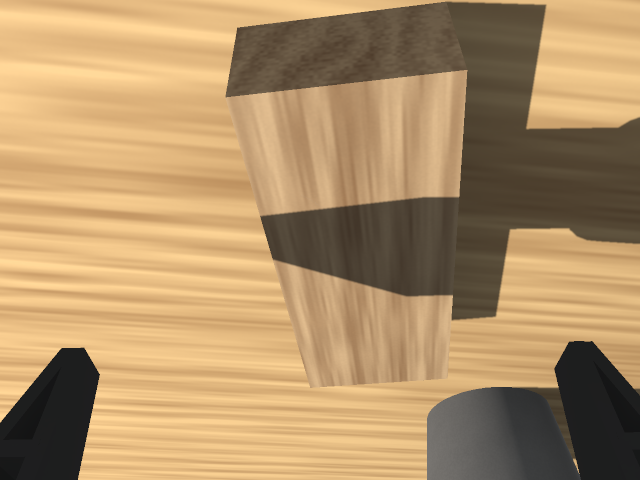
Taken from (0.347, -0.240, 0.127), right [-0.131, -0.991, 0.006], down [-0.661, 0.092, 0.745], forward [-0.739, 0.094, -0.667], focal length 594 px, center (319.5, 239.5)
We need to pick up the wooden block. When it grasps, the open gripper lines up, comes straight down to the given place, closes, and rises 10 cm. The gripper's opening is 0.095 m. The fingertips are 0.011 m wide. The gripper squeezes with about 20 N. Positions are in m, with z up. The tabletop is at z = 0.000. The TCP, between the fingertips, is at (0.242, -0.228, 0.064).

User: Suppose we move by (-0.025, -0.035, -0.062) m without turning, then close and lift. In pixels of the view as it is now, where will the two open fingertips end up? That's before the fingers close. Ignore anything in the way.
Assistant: (291, 212) and (611, 207)

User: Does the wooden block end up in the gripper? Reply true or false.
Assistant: false
